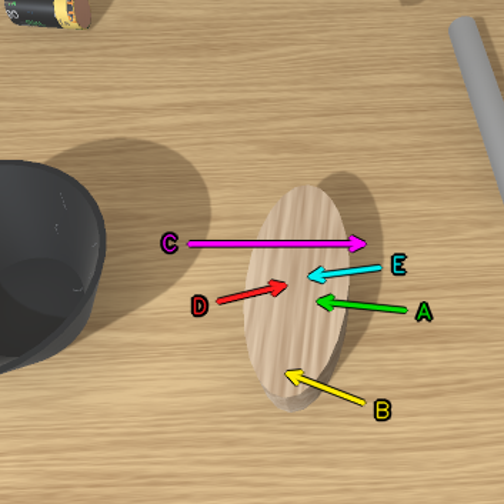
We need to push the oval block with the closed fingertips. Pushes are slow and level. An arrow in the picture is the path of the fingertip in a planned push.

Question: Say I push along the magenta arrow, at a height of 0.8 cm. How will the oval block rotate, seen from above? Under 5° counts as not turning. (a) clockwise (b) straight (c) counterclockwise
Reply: a

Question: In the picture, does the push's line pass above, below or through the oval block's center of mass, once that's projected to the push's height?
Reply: Above it

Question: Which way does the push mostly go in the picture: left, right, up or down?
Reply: right

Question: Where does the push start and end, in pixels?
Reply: From [189, 244] to [362, 243]
